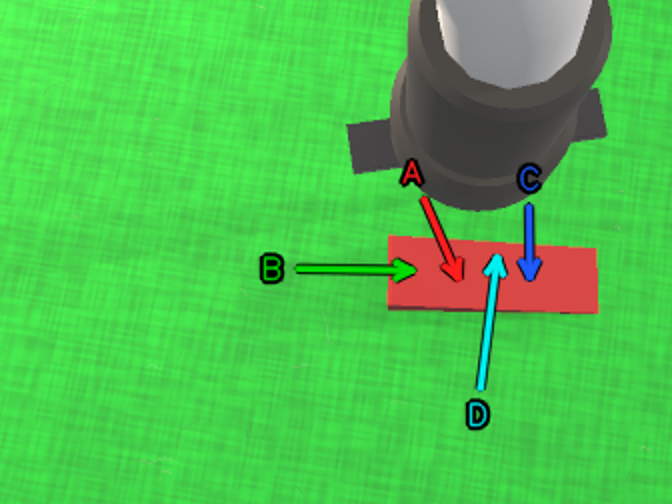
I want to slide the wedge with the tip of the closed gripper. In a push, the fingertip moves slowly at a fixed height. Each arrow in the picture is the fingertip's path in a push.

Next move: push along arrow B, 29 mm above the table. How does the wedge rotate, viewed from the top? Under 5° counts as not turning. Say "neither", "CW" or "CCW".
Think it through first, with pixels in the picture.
The push goes from [298, 268] to [411, 270].
In the picture, it goes mostly right.
The center of mass is at [465, 276]. Projected to the push's height, it's at [467, 272].
The push's line passes through the center of mass.
Pushing right, through the center of mass, slides it with almost no turn.
Answer: neither
